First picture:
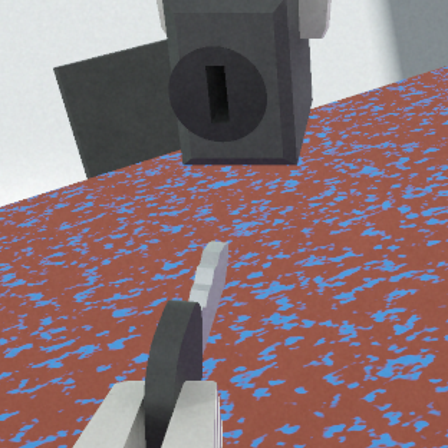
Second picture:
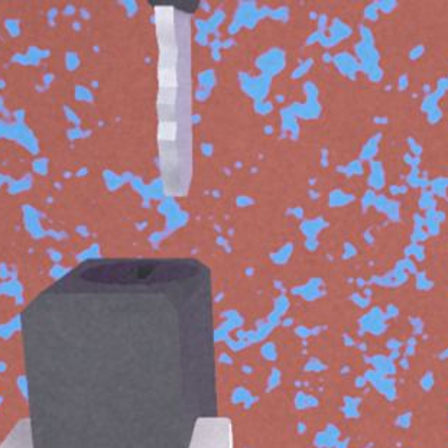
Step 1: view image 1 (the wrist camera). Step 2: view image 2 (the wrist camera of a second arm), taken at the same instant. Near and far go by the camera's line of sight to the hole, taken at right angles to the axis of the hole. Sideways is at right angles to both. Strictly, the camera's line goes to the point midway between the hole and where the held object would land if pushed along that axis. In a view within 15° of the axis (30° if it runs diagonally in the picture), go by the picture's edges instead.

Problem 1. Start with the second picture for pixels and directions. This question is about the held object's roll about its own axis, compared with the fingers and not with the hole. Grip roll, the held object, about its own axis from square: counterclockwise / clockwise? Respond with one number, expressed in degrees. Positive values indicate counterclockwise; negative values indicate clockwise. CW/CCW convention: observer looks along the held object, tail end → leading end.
-6
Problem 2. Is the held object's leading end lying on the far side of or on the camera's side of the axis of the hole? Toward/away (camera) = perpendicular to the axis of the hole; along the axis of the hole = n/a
Far side
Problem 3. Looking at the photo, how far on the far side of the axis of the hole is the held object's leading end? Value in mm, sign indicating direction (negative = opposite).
21.3
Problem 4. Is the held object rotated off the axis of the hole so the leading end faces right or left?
Left
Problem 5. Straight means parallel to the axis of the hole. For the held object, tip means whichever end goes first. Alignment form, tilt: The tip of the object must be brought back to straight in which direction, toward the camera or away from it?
The tip must be brought back 4° away from the camera.
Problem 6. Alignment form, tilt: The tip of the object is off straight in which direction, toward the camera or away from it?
The tip is off straight by 4° toward the camera.
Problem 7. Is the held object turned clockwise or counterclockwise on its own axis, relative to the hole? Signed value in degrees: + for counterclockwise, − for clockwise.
-6
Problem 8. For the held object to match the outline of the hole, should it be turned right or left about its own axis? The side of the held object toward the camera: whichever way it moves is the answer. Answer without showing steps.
Right
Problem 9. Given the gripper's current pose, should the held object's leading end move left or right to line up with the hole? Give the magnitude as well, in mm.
5.1 mm left
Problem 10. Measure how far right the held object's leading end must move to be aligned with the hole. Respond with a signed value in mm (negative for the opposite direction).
-5.1
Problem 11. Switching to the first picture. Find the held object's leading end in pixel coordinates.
[220, 249]
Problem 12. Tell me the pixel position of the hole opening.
[217, 95]
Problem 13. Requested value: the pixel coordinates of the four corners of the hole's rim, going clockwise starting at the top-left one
[205, 66], [224, 65], [230, 123], [211, 123]
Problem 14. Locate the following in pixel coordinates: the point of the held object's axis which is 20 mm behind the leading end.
[195, 322]
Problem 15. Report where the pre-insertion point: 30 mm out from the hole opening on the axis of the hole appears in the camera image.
[181, 173]
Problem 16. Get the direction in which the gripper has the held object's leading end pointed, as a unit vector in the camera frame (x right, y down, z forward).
[0.01, -0.59, 0.81]
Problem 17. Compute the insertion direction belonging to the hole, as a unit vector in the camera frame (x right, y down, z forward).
[-0.01, -0.53, 0.85]
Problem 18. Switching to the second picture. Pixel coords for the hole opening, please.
[140, 272]
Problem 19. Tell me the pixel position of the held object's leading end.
[175, 195]
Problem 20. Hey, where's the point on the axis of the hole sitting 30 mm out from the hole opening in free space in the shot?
[123, 12]
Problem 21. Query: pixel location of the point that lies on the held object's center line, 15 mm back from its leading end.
[174, 84]
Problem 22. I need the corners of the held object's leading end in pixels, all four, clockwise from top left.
[164, 195], [170, 194], [187, 195], [181, 196]
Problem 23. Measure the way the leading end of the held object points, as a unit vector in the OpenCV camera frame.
[-0.02, 0.97, 0.23]
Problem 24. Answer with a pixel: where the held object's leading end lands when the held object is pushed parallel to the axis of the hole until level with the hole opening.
[178, 242]
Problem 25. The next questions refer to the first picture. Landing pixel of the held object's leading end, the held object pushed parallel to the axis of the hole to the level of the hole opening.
[226, 230]
